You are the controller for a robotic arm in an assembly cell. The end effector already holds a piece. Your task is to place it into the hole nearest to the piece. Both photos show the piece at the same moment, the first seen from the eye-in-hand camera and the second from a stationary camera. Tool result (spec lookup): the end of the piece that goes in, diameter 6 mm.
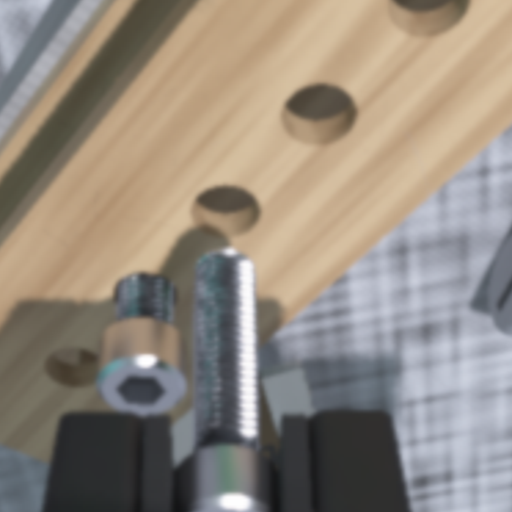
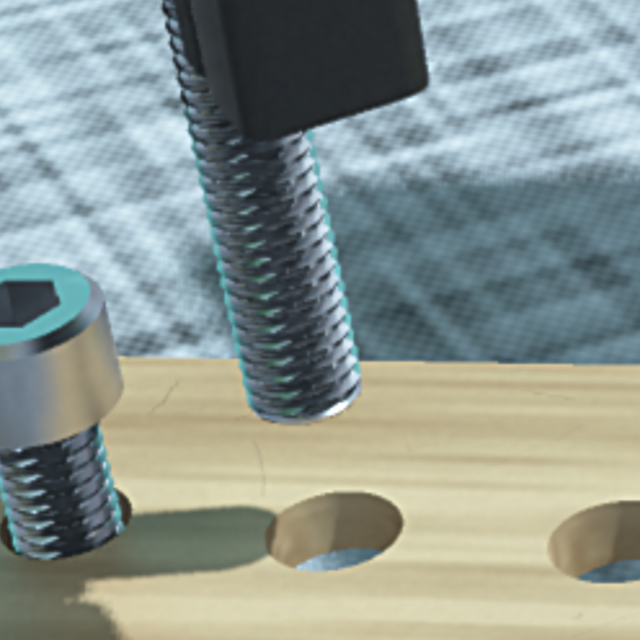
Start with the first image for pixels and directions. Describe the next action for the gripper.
It's lined up and straight, so guide it straight in.
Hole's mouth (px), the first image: (225, 212)
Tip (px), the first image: (225, 269)
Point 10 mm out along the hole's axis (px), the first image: (225, 284)
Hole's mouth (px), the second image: (333, 530)
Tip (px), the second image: (305, 396)
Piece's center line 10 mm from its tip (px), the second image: (269, 224)
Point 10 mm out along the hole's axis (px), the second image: (298, 364)
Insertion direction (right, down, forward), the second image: [0.23, 0.89, 0.40]
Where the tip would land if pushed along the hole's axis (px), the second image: (333, 529)
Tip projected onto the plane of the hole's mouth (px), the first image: (225, 211)
